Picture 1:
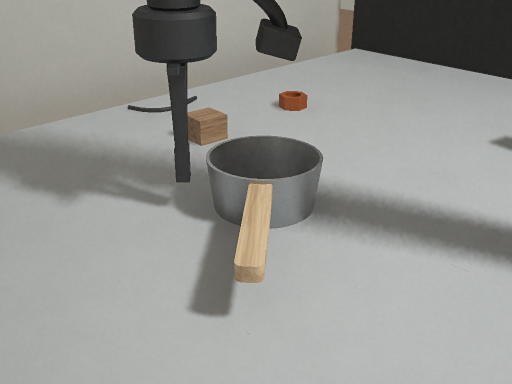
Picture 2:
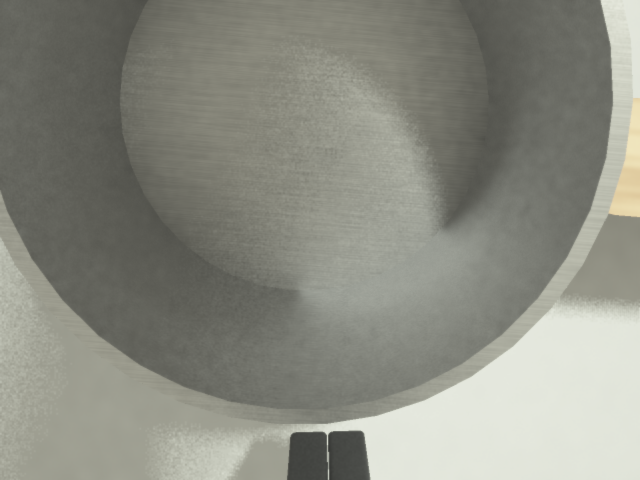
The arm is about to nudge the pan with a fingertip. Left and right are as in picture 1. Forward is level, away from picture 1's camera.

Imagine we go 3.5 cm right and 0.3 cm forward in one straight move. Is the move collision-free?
No
